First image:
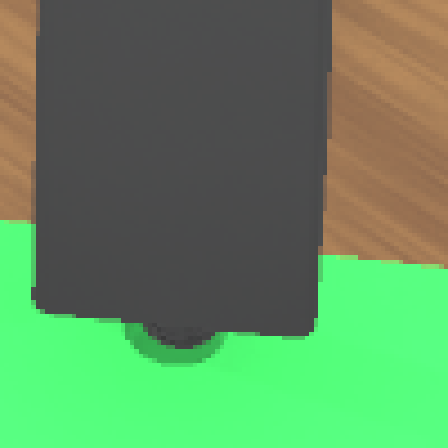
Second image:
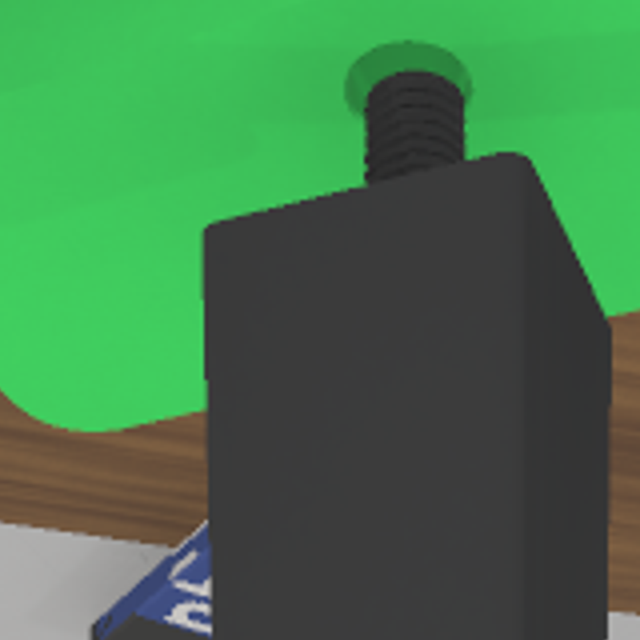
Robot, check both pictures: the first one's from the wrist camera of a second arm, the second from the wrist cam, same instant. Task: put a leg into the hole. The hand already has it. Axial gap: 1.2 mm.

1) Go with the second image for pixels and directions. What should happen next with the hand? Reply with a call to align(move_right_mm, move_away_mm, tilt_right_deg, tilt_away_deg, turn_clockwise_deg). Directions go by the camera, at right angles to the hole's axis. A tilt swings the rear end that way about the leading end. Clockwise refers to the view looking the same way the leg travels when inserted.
align(-0.5, 0.2, 0, -4, 0)
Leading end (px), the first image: (181, 316)
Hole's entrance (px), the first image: (175, 324)
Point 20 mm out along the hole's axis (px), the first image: (184, 178)
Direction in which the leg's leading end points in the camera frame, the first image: [0.04, 0.74, 0.67]
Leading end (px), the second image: (415, 102)
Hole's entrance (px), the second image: (408, 91)
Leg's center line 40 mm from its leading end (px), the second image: (416, 593)
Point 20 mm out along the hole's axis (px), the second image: (408, 319)
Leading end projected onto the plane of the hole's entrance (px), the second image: (415, 89)
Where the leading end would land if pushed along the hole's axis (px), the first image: (180, 325)
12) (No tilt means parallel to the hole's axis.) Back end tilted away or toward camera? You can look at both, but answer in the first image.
toward
